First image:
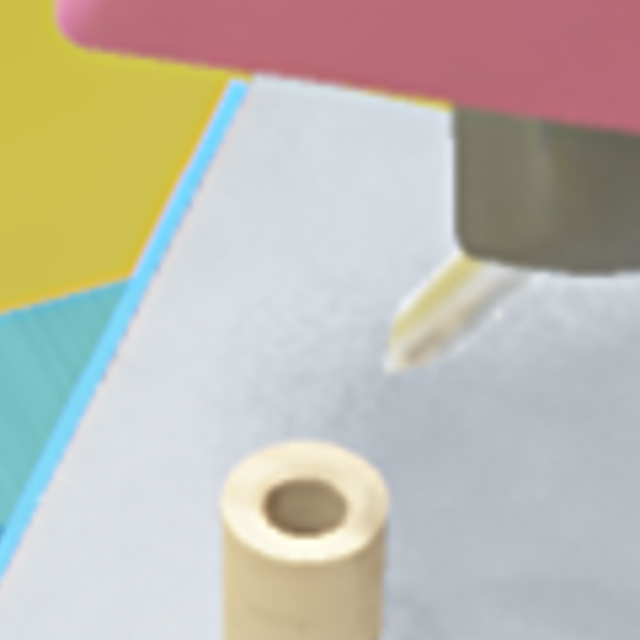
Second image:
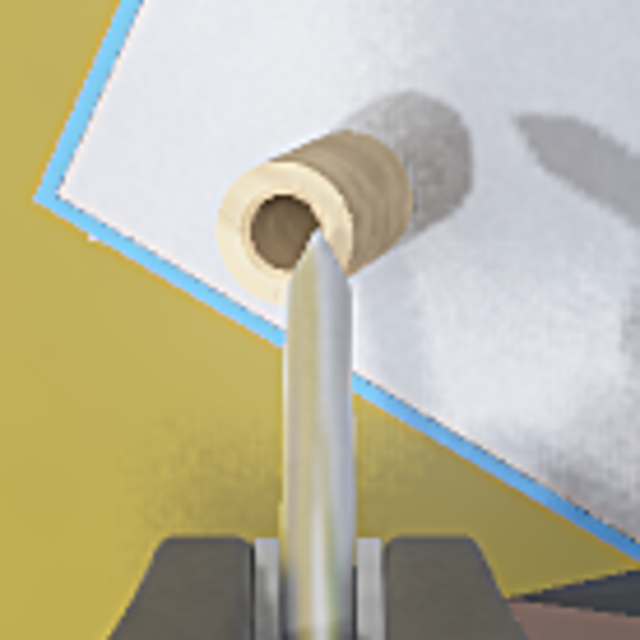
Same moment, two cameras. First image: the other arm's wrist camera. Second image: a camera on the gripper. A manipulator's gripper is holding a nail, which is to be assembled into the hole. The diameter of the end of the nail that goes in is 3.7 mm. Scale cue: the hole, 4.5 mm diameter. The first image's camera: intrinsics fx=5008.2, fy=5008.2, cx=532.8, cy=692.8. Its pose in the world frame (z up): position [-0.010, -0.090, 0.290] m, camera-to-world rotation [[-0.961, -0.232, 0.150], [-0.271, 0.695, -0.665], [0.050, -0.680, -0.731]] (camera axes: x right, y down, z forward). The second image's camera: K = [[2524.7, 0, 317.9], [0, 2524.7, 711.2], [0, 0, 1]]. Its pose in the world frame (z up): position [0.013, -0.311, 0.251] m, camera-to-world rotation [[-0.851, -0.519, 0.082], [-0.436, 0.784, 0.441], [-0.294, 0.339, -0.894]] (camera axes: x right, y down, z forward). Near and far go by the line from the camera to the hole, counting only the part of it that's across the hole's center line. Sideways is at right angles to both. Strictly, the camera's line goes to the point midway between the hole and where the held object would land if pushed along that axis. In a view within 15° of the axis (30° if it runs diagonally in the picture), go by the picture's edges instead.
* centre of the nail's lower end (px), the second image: (318, 233)

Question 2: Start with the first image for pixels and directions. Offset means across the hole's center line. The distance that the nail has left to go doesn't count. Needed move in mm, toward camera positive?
2 mm

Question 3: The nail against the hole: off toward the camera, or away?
away
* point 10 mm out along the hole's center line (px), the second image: (229, 264)
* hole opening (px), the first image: (305, 501)

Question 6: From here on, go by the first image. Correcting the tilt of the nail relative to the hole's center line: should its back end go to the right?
no
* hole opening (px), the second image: (283, 234)
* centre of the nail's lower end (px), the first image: (388, 367)
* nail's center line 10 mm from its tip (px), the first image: (462, 297)
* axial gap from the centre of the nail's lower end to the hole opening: 7 mm
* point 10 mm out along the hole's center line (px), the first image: (308, 359)
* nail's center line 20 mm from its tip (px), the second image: (318, 471)
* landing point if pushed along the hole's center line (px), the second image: (355, 212)
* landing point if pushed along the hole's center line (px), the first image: (384, 471)

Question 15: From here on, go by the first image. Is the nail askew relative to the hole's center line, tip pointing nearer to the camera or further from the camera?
further

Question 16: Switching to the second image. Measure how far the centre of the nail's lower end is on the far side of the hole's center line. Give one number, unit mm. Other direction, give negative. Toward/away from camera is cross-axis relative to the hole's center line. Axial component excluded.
-5

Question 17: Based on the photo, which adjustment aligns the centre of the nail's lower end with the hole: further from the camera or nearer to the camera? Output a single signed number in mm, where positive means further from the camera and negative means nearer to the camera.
5

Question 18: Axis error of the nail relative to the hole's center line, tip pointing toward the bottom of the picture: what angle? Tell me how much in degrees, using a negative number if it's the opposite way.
-31

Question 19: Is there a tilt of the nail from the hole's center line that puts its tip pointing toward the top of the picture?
yes
